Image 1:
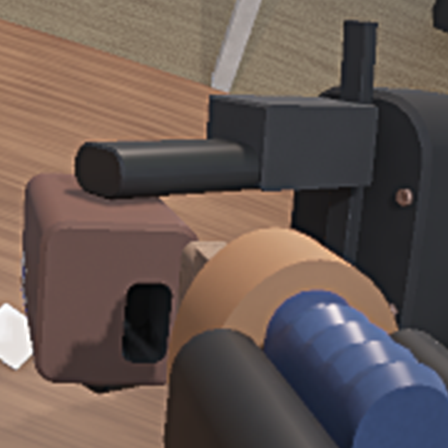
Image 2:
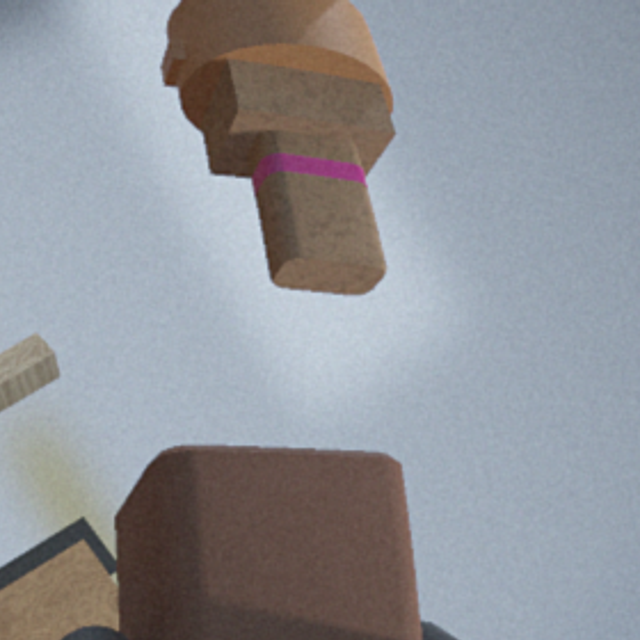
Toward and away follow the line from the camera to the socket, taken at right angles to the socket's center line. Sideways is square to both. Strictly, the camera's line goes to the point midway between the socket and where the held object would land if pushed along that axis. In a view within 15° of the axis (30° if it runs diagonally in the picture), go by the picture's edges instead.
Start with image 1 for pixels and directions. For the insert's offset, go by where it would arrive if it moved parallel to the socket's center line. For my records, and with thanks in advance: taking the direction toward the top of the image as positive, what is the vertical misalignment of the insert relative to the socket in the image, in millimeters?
+16.7 mm
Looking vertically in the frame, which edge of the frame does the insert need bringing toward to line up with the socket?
The bottom edge
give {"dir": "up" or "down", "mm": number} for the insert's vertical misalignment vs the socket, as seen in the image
{"dir": "up", "mm": 16.7}
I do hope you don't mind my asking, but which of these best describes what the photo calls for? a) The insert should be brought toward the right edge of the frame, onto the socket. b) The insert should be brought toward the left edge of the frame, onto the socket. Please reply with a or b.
b
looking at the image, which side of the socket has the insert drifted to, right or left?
right
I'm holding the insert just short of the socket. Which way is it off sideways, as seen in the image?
Right.
